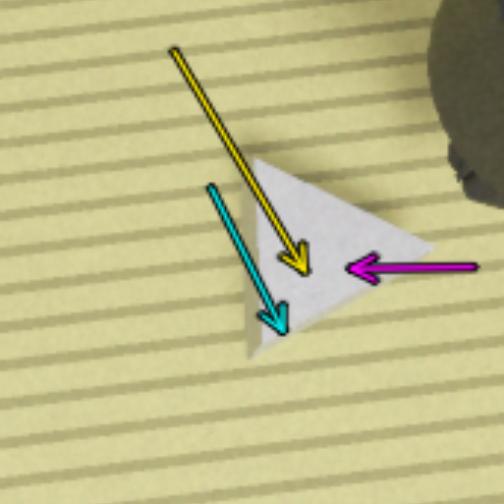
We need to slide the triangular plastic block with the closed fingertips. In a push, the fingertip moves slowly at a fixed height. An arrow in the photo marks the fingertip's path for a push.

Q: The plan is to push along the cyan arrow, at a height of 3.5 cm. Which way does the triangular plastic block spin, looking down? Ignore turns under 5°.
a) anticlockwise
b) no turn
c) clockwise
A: a
